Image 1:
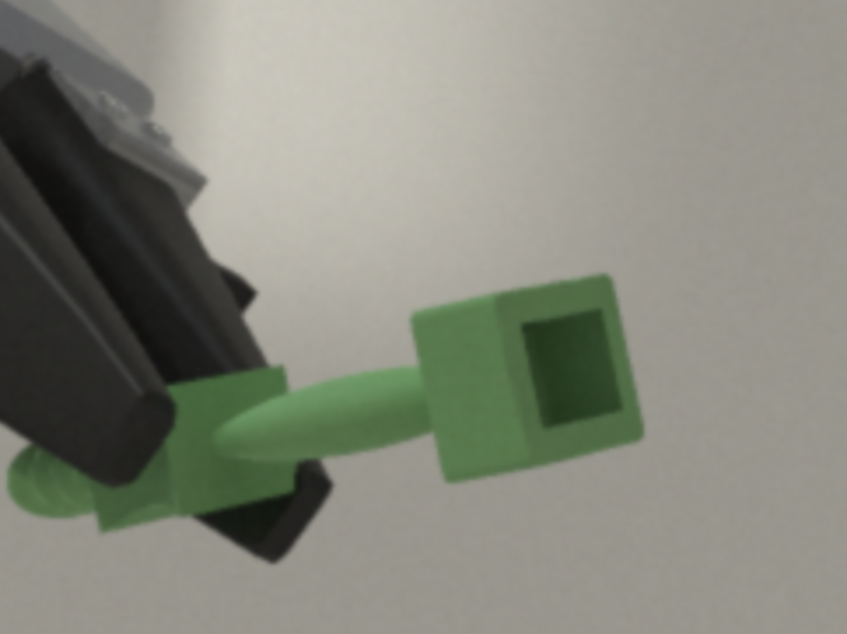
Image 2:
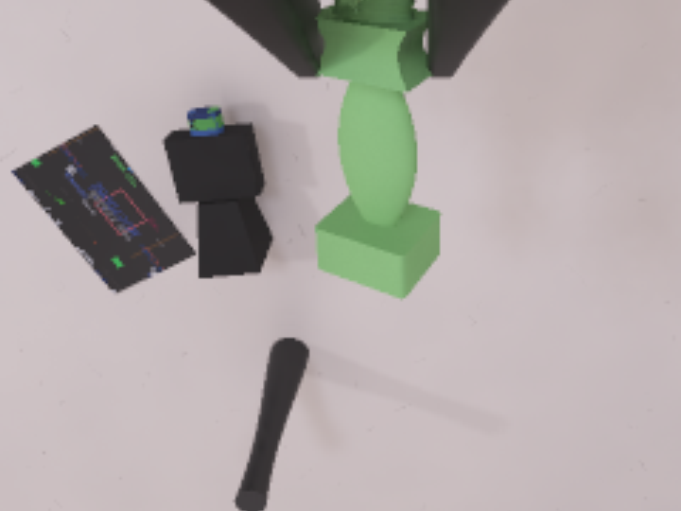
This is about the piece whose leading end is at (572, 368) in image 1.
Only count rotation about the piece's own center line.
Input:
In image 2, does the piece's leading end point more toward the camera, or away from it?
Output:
away
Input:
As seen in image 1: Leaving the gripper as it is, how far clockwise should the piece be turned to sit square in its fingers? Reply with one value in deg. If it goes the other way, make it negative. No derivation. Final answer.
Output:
27
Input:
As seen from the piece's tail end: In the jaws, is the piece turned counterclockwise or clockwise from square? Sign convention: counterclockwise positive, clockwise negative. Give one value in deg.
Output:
-27
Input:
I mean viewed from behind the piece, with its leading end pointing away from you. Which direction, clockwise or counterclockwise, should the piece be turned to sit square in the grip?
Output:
counterclockwise
